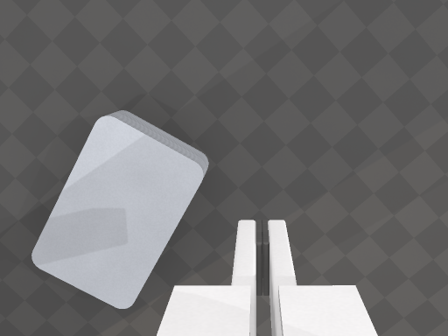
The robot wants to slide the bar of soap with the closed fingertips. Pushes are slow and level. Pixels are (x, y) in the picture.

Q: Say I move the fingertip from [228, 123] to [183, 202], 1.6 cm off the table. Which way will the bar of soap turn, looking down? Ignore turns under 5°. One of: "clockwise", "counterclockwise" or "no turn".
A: clockwise

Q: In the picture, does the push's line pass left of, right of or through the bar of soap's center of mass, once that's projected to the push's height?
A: Right of it

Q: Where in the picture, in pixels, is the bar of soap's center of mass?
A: [122, 209]
